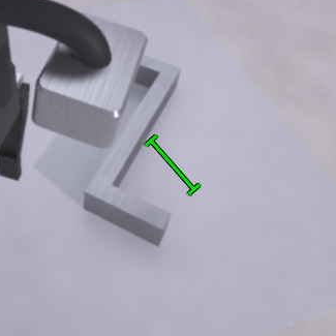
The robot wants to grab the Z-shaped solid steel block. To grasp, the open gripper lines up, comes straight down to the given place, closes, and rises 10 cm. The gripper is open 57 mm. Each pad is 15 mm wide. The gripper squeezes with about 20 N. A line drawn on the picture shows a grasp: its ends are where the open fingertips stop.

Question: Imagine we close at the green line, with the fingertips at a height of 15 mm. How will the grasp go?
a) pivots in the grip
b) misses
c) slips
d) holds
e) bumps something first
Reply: e
